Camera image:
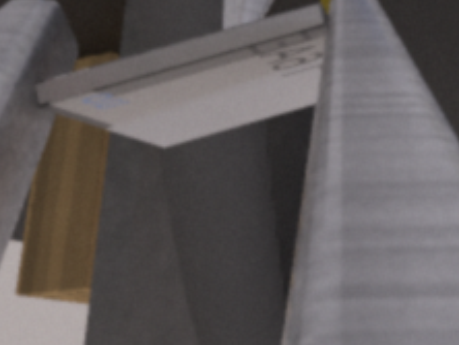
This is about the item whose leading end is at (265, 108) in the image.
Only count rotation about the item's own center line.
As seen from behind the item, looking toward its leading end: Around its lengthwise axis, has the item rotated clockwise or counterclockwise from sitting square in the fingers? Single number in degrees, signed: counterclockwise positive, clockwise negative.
15
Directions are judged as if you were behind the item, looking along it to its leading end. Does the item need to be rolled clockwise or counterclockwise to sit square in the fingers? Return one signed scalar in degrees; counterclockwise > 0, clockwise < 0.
-15
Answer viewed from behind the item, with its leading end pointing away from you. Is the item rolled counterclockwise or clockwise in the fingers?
counterclockwise
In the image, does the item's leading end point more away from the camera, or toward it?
away
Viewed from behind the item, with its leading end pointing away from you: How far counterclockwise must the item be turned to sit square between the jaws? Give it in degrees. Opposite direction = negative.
-15
